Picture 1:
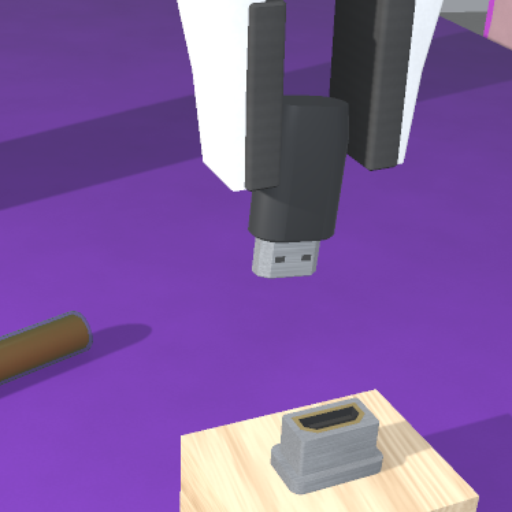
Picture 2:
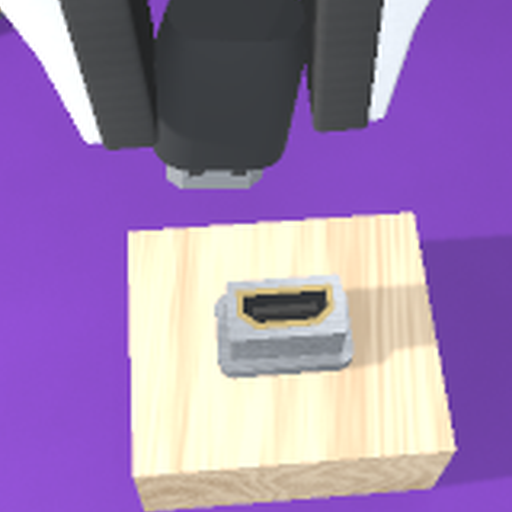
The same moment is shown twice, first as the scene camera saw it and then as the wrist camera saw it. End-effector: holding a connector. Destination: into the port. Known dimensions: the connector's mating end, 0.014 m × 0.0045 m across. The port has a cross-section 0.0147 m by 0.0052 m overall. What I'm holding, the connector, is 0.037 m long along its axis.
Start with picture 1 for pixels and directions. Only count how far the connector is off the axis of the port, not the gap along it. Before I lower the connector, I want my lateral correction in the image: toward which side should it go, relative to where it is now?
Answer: The right.
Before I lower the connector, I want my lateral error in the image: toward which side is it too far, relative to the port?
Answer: The left.
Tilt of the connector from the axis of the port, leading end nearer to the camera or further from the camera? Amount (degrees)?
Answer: nearer, 6 deg
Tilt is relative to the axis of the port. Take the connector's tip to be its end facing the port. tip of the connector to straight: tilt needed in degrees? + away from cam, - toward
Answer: +6°
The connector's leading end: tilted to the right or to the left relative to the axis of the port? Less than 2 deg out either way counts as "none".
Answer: left
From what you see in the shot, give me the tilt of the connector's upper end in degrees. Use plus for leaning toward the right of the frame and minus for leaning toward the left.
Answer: 3°
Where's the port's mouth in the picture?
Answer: [331, 418]
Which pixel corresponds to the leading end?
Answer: [285, 273]
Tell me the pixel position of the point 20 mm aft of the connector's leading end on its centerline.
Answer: [297, 182]
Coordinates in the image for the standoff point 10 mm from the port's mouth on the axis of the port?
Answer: [334, 383]
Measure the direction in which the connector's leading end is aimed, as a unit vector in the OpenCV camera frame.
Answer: [-0.12, 0.90, 0.42]
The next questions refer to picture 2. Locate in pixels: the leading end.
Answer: [214, 176]
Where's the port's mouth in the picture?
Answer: [285, 306]
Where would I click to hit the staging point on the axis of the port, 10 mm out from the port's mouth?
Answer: [287, 283]
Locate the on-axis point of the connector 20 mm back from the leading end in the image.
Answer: [225, 94]
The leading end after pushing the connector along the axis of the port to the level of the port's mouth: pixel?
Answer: [218, 278]
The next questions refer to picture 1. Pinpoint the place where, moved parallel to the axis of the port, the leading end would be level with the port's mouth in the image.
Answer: [275, 414]
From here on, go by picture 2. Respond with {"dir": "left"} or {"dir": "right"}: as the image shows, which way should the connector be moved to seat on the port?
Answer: {"dir": "right"}
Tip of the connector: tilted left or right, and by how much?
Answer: Left by 5°
